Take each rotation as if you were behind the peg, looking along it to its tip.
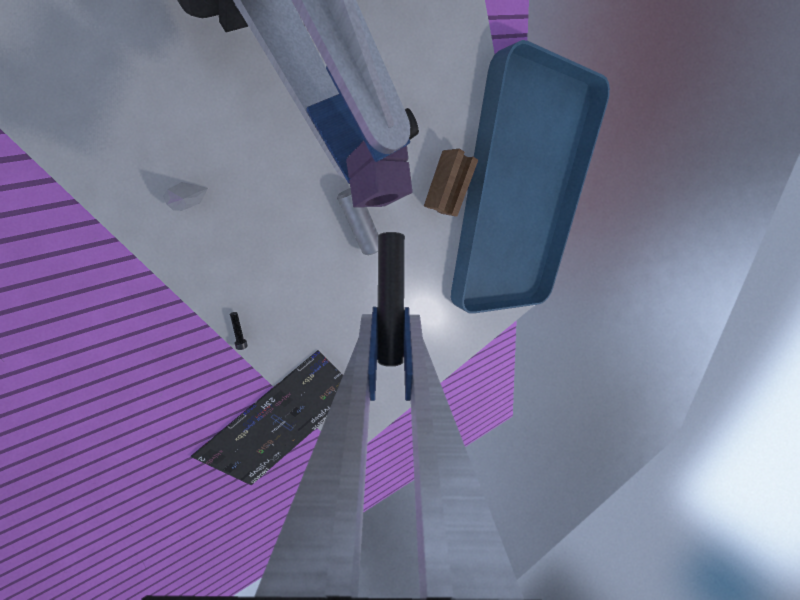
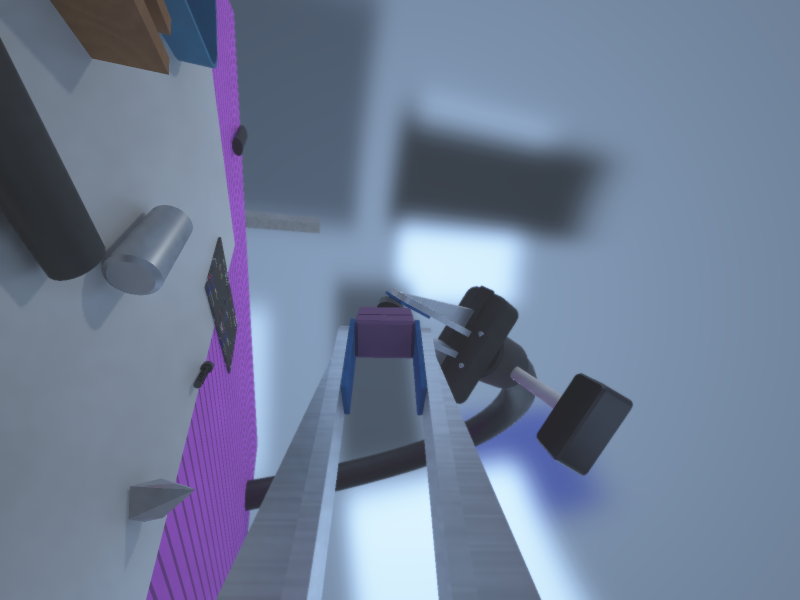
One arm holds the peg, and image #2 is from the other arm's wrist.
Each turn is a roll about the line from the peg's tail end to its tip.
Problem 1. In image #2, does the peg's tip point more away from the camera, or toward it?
toward
